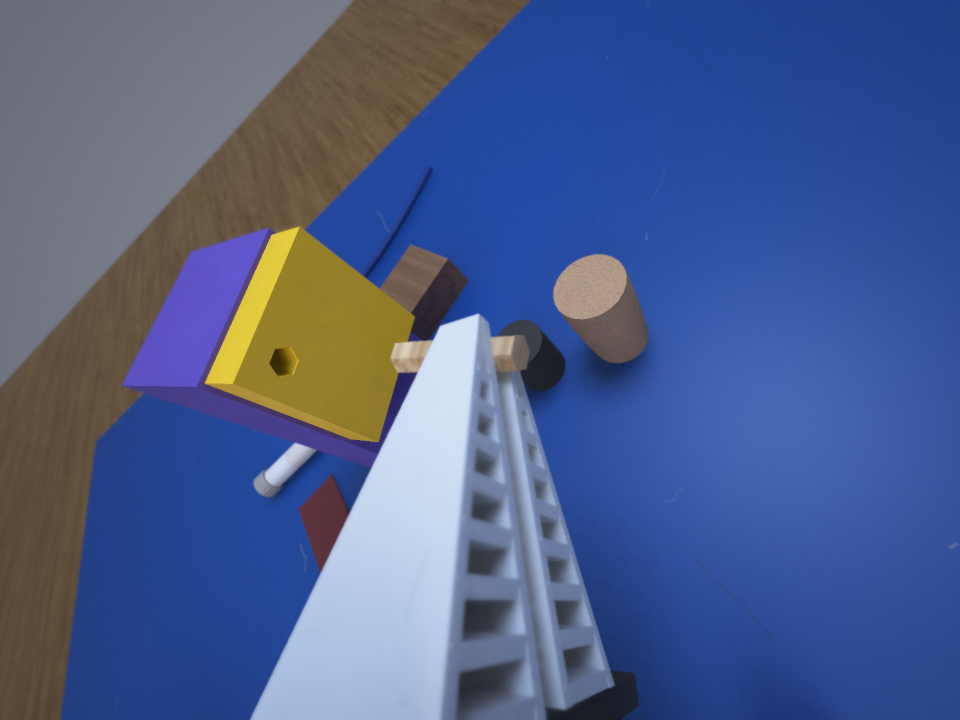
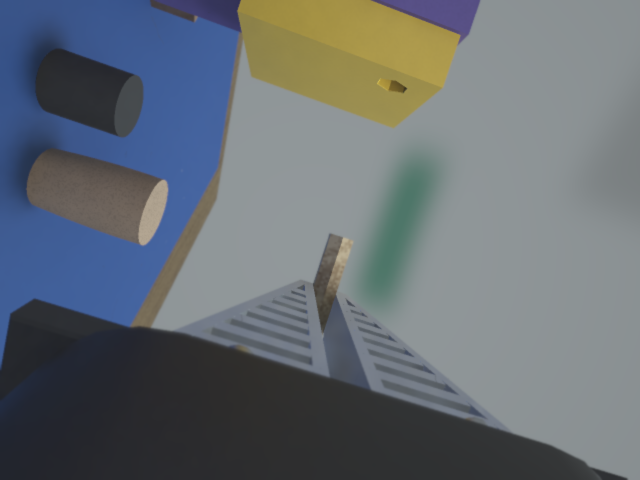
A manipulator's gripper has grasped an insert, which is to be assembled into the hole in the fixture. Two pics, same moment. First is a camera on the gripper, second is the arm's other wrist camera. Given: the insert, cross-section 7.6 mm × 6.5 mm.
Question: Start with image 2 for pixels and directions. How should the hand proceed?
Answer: It's lined up and straight, so slide it straight in.

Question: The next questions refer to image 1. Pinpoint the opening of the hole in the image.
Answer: (284,361)

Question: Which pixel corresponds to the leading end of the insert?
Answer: (401,356)

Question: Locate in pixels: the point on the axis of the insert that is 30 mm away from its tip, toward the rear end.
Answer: (519,353)

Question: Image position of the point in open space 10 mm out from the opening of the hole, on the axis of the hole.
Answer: (307,361)

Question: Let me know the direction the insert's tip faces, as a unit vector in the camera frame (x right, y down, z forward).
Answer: [-0.83, 0.02, 0.55]

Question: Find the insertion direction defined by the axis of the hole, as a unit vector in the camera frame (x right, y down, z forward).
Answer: [-0.84, 0.02, 0.54]

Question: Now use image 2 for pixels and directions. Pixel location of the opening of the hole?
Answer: (392,86)

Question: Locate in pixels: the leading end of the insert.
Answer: (341,236)

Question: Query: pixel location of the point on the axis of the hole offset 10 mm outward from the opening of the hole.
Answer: (380,120)

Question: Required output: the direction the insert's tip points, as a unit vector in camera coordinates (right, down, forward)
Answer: [0.31, -0.95, -0.02]

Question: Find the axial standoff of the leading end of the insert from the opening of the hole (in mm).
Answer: 44.0 mm

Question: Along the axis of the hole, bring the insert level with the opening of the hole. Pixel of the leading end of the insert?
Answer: (391,86)

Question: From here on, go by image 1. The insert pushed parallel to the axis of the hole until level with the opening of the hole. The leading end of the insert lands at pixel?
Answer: (284,361)
